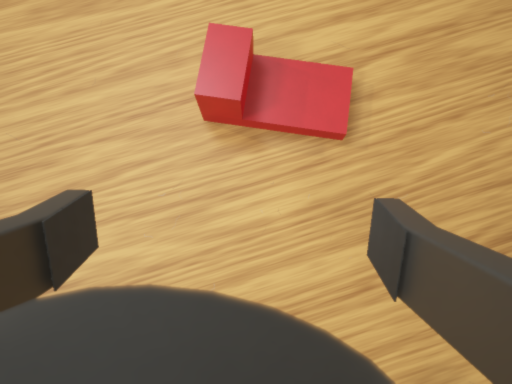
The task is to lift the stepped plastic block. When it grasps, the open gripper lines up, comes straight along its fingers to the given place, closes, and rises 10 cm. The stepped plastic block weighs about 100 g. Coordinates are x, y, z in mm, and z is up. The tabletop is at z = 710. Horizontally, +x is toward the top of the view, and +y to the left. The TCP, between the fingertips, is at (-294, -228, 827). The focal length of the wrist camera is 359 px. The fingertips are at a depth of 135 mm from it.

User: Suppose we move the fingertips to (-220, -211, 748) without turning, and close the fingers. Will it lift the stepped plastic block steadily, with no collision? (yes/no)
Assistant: no

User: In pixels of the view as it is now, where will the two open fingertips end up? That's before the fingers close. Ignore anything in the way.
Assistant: (135, 121) and (297, 125)

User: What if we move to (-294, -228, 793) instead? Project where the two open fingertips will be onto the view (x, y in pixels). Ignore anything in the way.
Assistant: (127, 229) and (347, 235)

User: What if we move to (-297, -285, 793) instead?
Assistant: (250, 235) and (472, 242)

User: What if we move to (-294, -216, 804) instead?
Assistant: (91, 226) and (326, 233)

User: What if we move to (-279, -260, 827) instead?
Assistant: (181, 180) and (450, 187)

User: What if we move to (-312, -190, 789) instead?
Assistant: (47, 269) and (266, 275)

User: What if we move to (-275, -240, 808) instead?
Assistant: (145, 181) and (380, 187)

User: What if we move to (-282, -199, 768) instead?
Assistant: (92, 212) and (281, 218)

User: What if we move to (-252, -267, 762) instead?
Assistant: (220, 162) and (399, 167)
